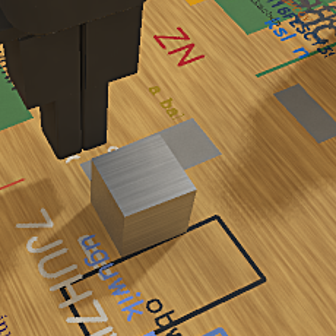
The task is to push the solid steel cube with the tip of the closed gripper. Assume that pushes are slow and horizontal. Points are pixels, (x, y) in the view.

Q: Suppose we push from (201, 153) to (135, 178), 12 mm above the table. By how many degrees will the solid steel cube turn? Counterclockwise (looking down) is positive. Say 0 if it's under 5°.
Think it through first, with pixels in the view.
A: In the view, it goes mostly left.
The center of mass is at (140, 196). Projected to the push's height, it's at (139, 201).
The push's line passes above the center of mass.
Pushing left, above the center of mass, turns it counterclockwise.
Answer: 21
